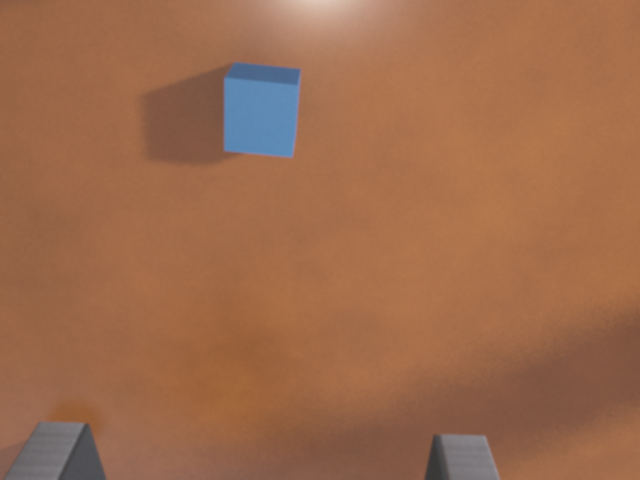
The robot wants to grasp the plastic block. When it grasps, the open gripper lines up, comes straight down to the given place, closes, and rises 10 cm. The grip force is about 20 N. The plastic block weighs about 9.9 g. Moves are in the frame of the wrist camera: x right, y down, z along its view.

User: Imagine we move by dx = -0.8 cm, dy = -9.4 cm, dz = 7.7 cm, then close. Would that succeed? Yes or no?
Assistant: Yes
